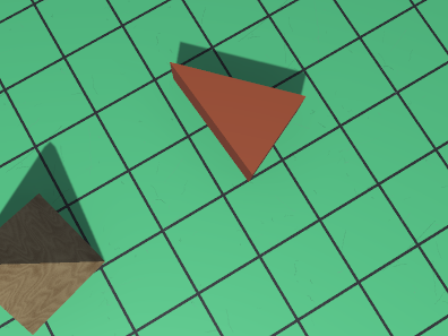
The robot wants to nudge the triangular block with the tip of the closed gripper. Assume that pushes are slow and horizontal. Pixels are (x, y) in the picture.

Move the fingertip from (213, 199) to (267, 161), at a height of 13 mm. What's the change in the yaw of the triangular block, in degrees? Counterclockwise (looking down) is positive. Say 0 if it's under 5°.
35
